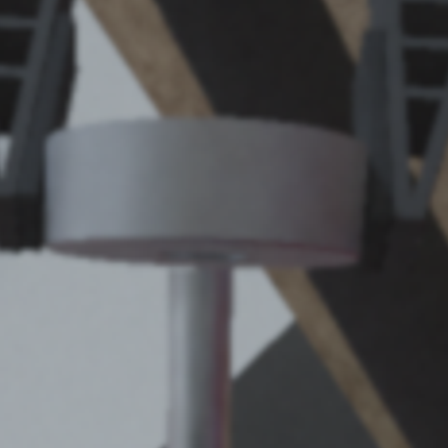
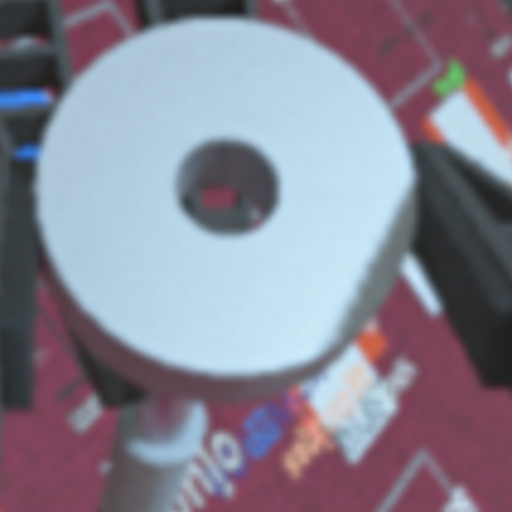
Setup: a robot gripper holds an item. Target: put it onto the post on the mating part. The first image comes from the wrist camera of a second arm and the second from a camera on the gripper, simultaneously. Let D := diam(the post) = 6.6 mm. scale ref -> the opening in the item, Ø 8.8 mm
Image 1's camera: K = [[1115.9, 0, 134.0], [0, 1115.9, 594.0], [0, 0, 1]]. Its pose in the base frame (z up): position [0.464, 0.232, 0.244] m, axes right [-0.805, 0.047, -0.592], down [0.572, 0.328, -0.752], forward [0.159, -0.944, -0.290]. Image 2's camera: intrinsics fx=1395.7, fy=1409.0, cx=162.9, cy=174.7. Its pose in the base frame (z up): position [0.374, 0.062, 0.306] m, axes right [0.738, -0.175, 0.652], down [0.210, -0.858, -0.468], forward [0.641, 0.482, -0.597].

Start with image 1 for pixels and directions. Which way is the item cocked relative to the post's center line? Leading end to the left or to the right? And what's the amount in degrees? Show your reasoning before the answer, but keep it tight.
Leading end at (201,256)
10 mm back along its center line: (206,149)
If it were straight, that would be at (203,148)
The difference has a component of 3.1 px to the right
At about 10.32 px/mm, that's 3.1 / 10.32 = 0.3 mm
Its back end leans asin(0.3 / 10) = 2° that way, so its leading end points to the left
=> left, 2 deg
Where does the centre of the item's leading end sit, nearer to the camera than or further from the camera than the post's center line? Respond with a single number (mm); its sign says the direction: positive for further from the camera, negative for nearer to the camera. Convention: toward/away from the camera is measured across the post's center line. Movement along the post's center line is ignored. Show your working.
Image 1: leading end at (201,256), post at (201,269)
Image 2: leading end at (215,230), post at (214,244)
Let g be the gap along the axis, d the offset away from image 1's camera, and s the offset to the right in image 1
s ≈ 0.0 mm
In image 1 it looks 1.2 mm out along the axis: 1.0 g = 1.2
In image 2 it looks 1.2 mm out along the axis: 0.43 g - 0.85 d - 0.31 s = 1.2
Solving: g = 1.2 mm, d = -0.8 mm
=> -0.8
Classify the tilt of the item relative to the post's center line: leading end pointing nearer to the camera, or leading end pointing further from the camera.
nearer
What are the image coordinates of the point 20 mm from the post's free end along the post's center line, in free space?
(205,50)
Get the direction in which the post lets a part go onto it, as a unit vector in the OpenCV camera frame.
[0.00, 0.96, 0.28]
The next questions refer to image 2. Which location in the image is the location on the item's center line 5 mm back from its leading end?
(221,209)
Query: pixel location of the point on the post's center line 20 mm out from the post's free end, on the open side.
(247,135)
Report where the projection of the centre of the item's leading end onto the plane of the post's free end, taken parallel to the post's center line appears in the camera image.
(213,236)
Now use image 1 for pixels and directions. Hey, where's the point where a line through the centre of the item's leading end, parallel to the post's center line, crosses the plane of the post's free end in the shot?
(201,269)
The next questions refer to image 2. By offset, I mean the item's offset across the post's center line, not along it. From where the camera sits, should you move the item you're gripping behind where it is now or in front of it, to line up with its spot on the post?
In front
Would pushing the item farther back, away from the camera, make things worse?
Yes
